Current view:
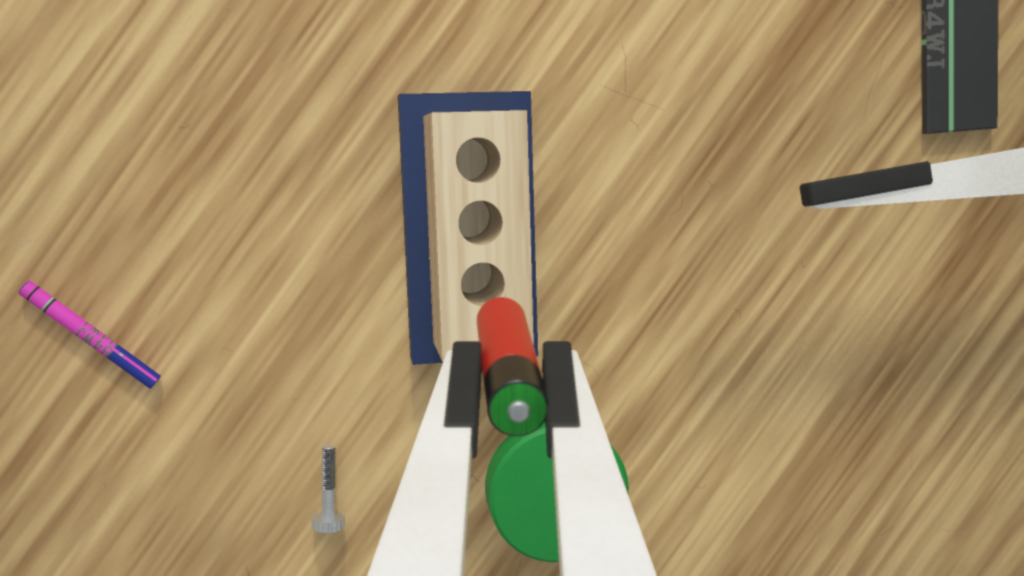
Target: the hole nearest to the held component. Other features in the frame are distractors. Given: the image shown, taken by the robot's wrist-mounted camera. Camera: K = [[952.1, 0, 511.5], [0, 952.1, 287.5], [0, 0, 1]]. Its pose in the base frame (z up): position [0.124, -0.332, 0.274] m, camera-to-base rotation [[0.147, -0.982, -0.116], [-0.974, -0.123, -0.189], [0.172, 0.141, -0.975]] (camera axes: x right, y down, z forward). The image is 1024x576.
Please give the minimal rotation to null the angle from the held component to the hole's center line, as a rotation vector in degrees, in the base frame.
[4, 11, 0]
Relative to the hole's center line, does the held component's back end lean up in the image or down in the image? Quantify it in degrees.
down, 10 deg
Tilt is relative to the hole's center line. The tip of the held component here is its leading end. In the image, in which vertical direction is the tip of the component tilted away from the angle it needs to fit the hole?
Up
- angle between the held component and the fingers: 8 deg
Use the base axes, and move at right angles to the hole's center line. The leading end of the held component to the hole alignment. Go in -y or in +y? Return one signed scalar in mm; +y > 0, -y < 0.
-1.9
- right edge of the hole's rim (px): (504, 283)
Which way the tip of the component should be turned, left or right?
It should be turned to the left.
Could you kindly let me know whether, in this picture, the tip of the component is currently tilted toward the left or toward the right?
The tip is tilted toward the right.
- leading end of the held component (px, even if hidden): (500, 319)
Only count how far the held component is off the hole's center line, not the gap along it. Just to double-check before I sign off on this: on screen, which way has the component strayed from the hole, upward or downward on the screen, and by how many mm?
Downward, 1.7 mm
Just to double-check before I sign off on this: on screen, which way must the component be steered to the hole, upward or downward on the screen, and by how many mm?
Upward, 1.7 mm
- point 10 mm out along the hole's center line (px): (488, 290)
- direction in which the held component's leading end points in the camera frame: [-0.08, -0.31, 0.95]
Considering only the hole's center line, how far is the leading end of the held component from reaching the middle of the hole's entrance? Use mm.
Can't tell exactly from nearly end-on: probably 28 to 53 mm. A look from the side would help.
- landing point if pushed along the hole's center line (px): (474, 291)
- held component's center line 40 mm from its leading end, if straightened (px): (538, 360)
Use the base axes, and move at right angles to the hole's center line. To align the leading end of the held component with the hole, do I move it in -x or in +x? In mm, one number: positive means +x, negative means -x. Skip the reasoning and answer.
+2.0
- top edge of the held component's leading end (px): (501, 297)
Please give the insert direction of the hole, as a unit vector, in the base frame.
[0.00, 0.00, -1.00]
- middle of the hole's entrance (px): (482, 284)
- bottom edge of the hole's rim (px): (482, 306)
